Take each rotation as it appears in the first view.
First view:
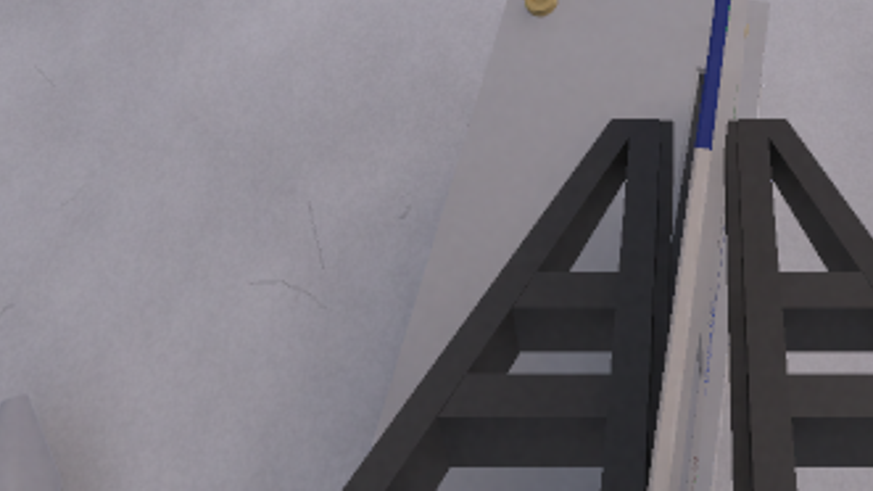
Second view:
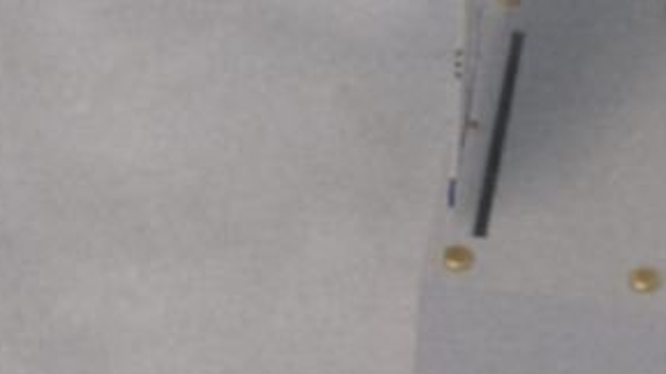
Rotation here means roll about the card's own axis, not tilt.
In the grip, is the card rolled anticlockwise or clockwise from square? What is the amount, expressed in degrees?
Clockwise, 8°

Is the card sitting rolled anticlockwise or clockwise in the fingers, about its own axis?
Clockwise
